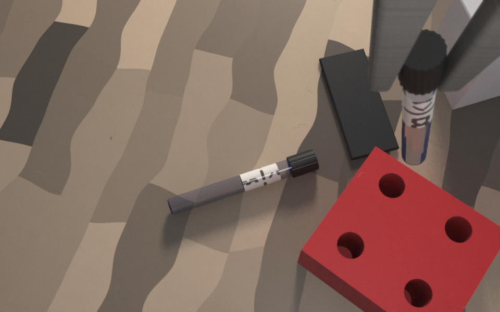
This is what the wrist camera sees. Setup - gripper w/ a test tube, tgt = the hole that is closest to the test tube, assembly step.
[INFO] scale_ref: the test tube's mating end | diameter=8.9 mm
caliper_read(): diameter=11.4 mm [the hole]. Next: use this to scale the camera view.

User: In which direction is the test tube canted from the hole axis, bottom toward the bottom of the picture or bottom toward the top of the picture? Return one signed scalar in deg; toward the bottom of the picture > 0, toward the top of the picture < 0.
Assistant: 0

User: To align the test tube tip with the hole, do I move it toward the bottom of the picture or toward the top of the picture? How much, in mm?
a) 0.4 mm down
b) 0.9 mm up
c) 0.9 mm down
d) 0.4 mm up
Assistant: c
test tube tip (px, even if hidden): (413, 154)
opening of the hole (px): (391, 185)
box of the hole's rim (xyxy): [378, 173, 405, 198]
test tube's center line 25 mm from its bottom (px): (415, 130)
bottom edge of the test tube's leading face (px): (414, 165)
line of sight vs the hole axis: 21 deg
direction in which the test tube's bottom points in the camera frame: [0.26, 0.32, 0.91]
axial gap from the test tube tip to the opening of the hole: 36.8 mm
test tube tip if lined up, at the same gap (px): (413, 157)
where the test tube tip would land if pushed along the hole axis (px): (392, 183)
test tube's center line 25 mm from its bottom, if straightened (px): (433, 128)
